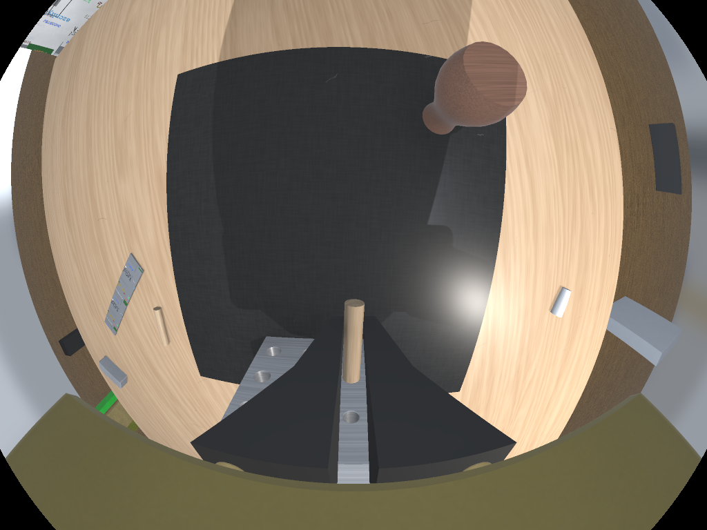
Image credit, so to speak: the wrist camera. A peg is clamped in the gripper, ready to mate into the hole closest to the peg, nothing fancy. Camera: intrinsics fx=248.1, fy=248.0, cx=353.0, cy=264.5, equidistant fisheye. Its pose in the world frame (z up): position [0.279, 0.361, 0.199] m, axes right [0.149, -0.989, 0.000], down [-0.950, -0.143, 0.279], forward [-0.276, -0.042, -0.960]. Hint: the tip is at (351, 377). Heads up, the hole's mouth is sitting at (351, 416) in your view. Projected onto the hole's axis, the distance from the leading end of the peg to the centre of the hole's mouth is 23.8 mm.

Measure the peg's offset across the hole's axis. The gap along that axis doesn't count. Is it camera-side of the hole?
No.
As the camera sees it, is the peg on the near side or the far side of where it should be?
the far side
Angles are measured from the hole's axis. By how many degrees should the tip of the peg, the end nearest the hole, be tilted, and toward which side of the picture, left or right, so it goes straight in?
2.3° to the right
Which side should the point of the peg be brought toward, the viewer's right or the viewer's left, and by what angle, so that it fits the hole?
The viewer's right, 2.3°
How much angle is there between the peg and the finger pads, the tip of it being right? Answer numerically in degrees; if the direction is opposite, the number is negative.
-2.3
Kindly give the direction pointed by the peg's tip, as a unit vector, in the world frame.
[-0.99, -0.11, 0.03]
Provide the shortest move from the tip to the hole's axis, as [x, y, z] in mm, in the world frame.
[0.0, 0.0, 4.3]
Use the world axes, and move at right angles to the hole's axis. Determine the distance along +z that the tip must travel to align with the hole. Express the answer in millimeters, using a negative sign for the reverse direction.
4
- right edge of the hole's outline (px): (359, 416)
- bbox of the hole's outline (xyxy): [343, 411, 359, 422]
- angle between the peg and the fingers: 91.8°
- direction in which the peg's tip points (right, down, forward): [-0.04, 0.97, 0.25]
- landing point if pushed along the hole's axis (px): (351, 410)
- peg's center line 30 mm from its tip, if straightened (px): (350, 321)
